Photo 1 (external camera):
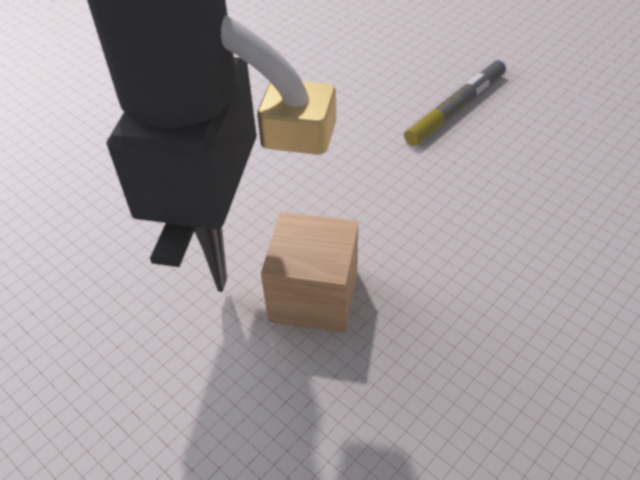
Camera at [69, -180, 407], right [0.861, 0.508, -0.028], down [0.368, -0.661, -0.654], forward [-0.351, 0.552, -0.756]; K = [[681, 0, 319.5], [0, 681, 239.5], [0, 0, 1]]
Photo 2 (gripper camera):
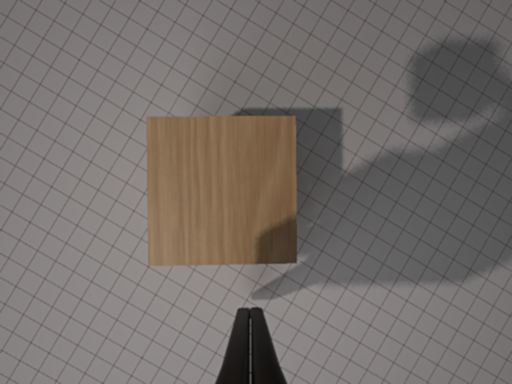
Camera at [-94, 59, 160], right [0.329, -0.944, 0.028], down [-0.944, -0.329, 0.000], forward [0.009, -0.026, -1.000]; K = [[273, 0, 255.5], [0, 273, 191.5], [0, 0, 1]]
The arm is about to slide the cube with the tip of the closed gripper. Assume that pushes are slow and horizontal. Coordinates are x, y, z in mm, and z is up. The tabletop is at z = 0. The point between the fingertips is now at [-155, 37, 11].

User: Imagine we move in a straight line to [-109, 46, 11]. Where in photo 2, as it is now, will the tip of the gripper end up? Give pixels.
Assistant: [260, 225]

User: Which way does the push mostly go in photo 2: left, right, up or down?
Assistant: up

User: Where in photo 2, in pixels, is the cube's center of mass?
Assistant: [227, 190]

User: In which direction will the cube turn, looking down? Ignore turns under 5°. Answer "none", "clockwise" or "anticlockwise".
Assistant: anticlockwise
